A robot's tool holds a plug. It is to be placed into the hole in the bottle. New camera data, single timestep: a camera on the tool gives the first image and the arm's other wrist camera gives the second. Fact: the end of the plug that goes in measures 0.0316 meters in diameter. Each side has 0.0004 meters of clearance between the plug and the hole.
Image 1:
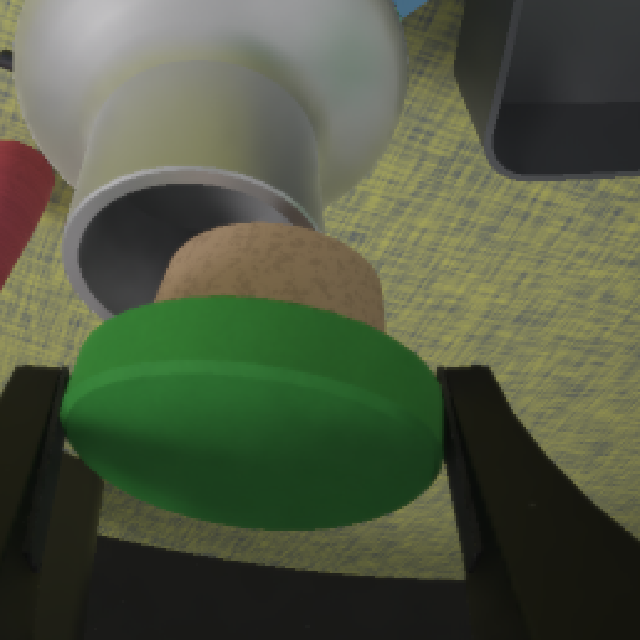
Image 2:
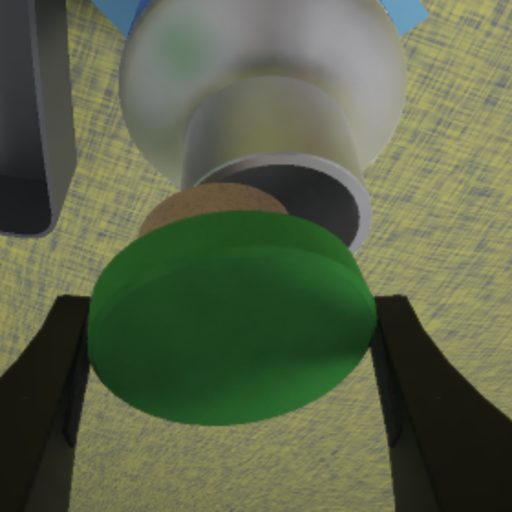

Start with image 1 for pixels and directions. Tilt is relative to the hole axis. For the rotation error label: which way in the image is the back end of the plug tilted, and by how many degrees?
Left, 7°

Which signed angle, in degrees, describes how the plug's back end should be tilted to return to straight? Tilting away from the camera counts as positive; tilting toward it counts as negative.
-5°

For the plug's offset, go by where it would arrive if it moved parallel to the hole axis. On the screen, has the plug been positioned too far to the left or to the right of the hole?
It has been positioned too far to the right.

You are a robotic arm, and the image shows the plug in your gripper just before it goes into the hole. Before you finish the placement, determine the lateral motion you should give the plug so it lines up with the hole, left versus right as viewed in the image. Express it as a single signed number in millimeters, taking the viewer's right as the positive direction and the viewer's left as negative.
-11.0 mm

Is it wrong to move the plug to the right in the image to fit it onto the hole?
Yes
